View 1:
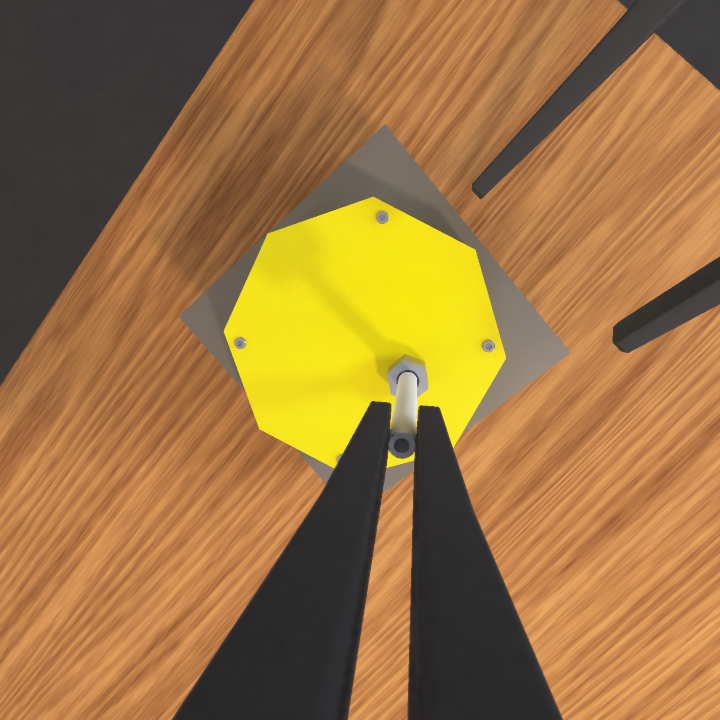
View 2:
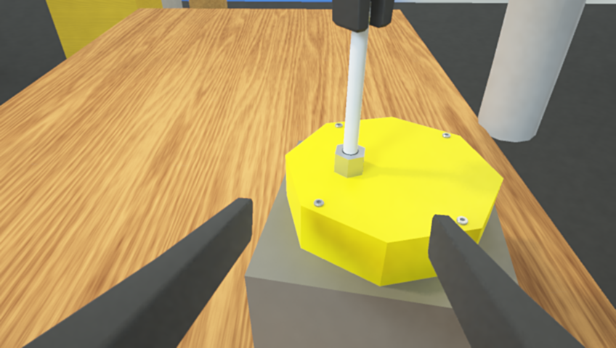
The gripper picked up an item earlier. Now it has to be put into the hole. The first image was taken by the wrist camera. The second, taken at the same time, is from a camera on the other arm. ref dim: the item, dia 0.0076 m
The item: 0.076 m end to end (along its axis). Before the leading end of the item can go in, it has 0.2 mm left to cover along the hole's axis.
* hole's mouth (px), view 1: x=407, y=381
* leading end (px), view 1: x=407, y=380
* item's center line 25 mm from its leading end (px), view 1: x=406, y=396
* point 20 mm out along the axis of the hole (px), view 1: x=406, y=393
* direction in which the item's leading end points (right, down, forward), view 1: [0.11, -0.19, 0.98]
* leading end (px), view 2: x=350, y=150
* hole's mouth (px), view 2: x=350, y=150
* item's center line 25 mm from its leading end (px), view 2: x=353, y=108
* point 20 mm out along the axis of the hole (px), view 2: x=352, y=117
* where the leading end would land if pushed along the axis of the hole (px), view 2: x=350, y=150
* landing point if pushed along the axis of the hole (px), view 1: x=407, y=380
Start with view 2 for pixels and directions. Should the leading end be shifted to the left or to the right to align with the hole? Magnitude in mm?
0.1 mm left
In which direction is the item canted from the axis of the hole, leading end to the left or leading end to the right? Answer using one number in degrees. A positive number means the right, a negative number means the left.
0
